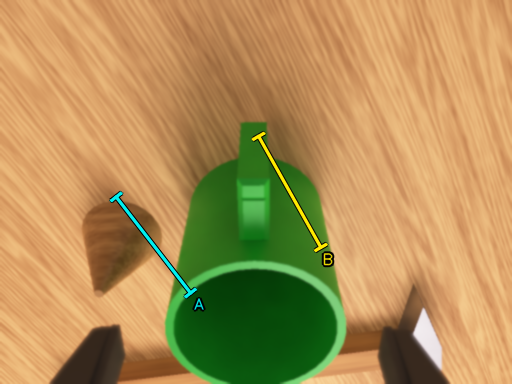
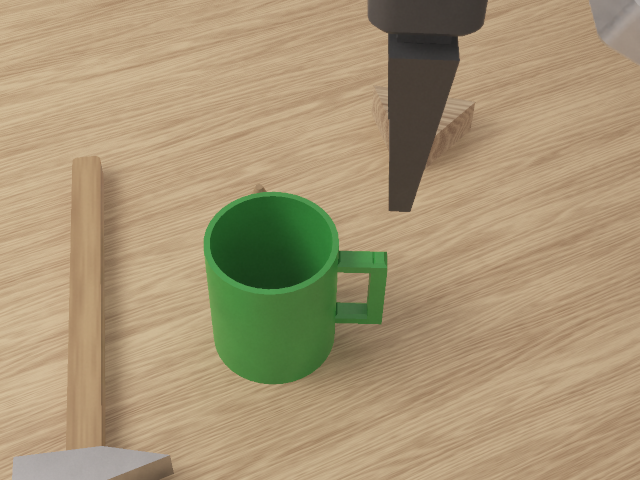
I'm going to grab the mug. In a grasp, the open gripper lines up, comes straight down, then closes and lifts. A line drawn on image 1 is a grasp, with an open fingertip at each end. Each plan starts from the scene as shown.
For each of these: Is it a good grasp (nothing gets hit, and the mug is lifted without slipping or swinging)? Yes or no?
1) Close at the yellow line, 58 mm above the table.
No
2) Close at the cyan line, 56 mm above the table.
No
